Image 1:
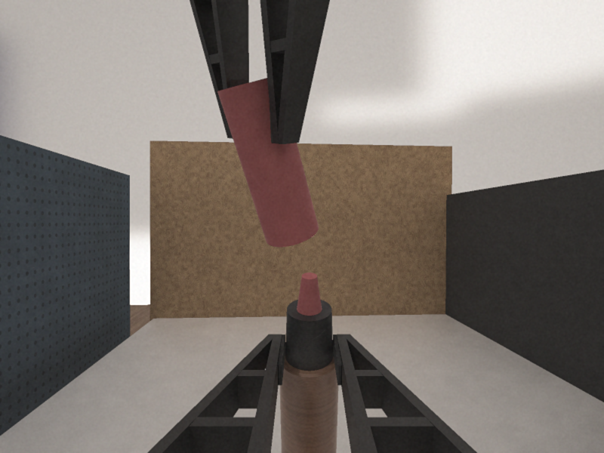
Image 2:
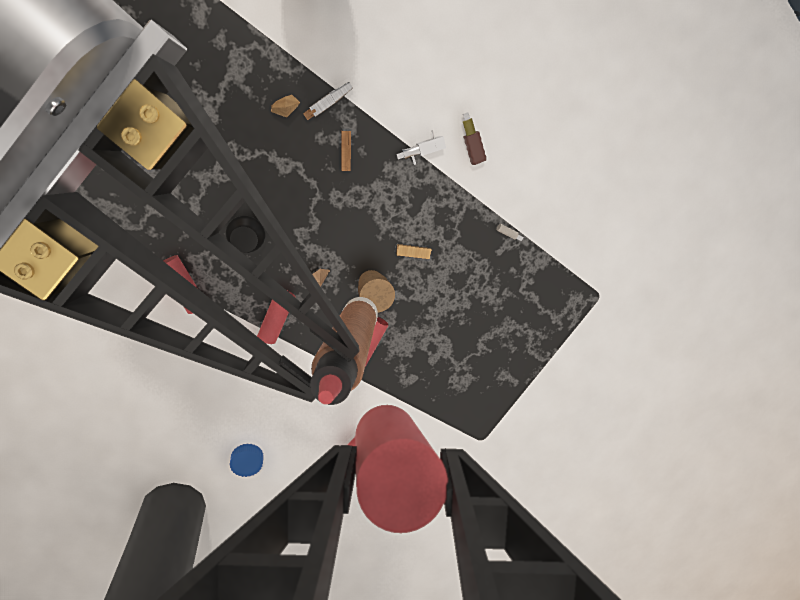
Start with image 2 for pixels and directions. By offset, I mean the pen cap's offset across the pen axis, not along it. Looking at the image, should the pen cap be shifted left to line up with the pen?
Yes
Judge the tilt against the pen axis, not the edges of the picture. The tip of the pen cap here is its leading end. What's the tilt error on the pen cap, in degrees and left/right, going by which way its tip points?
2° left
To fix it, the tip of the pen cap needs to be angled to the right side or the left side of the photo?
It needs to be angled to the right side.
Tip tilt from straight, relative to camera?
15° away from the camera.
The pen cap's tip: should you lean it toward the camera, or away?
toward
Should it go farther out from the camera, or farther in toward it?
Farther in toward the camera, 5.1 mm.
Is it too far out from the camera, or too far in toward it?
Too far out from the camera, 5.1 mm.
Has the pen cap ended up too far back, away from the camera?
Yes
